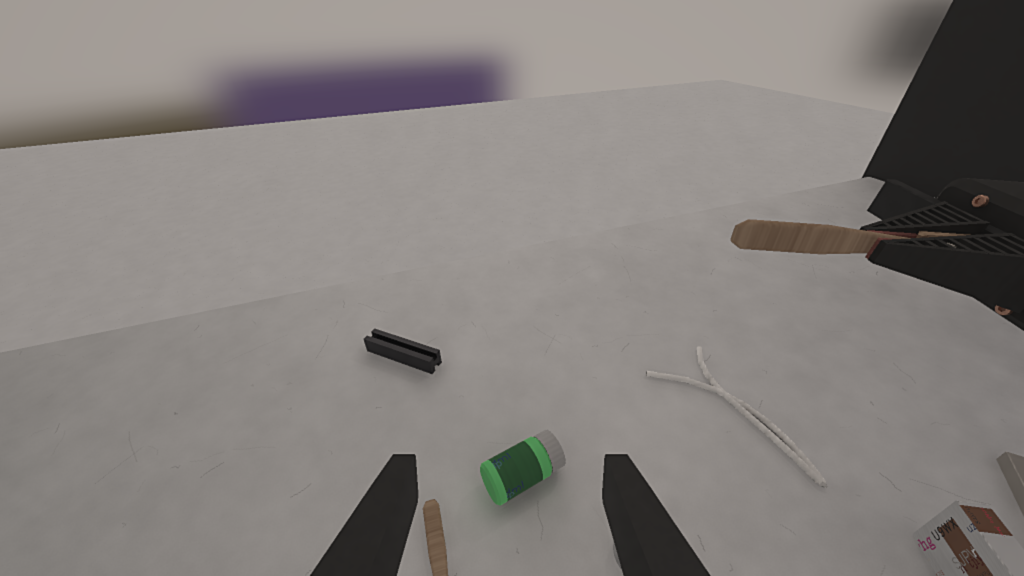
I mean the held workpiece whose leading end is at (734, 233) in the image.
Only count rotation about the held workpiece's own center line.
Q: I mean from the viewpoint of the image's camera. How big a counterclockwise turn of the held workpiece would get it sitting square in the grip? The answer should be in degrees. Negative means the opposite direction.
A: -8

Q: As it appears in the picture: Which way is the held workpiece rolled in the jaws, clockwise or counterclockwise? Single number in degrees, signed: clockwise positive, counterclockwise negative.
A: -8

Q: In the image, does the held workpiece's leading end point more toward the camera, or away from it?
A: toward

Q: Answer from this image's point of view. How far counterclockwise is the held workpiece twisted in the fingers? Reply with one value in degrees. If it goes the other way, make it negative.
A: +8
